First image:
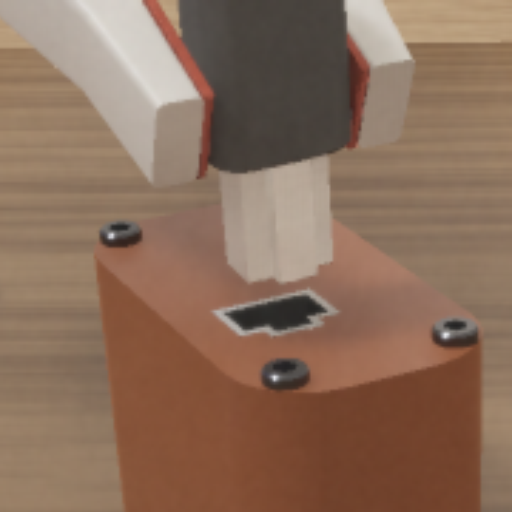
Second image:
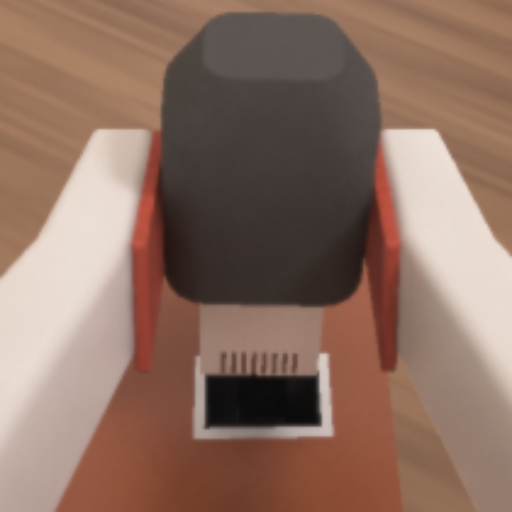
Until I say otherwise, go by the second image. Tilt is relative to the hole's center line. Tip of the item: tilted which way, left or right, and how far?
2° to the left
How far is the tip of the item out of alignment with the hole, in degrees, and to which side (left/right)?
2 degrees, left
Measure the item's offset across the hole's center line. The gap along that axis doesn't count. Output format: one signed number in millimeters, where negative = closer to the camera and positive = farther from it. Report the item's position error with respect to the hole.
1
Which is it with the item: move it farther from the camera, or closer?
Move it closer to the camera, 1 mm.
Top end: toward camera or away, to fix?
toward
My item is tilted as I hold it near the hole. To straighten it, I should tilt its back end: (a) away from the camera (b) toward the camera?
b
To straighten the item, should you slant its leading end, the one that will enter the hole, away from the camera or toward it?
away
